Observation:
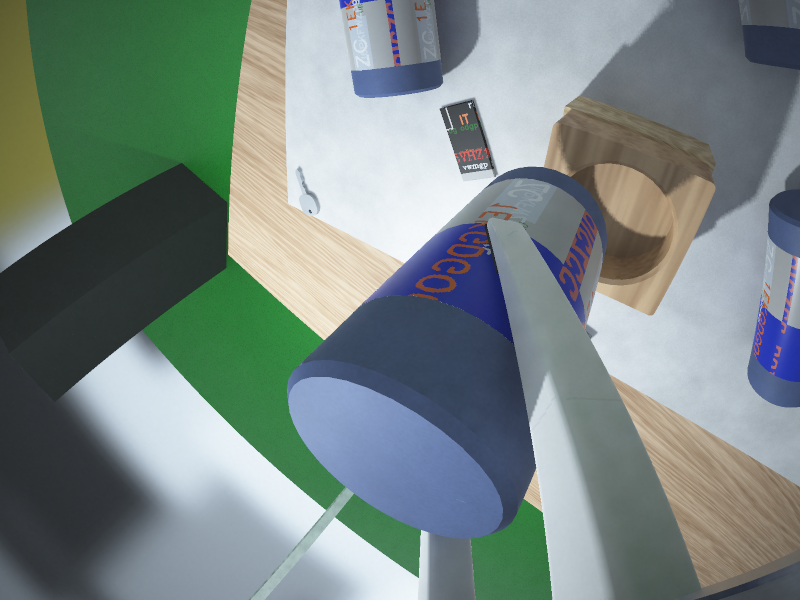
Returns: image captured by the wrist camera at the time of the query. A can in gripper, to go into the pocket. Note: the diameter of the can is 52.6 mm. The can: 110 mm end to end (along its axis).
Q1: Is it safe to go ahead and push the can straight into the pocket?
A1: No. Tilt the can's back end 2 deg to the left and 3 deg further from the camera, pivoting on its leading end. Move the can 25.6 mm to the right. Then guide it straight in.
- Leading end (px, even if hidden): [539, 231]
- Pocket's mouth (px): [611, 226]
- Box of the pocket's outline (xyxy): [552, 164, 673, 281]
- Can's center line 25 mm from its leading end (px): [521, 261]
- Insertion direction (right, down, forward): [0.55, -0.56, 0.63]
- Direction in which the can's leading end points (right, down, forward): [0.51, -0.54, 0.67]
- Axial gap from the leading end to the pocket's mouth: 32.7 mm
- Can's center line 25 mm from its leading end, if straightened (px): [518, 263]
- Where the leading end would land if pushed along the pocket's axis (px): [560, 200]
